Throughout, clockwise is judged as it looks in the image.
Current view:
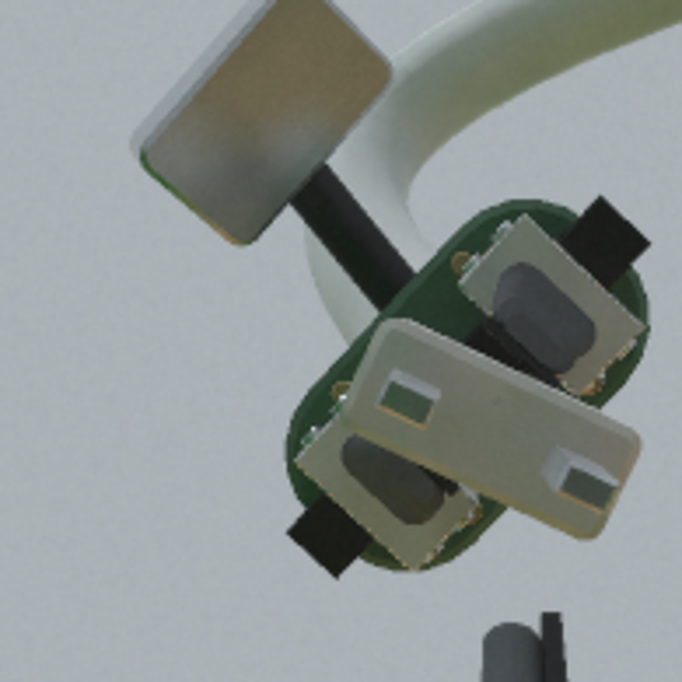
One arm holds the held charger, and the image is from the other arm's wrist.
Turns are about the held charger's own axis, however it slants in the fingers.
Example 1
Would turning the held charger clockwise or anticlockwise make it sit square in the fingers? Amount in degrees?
18° clockwise
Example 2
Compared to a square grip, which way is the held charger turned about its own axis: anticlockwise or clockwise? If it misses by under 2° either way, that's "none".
anticlockwise
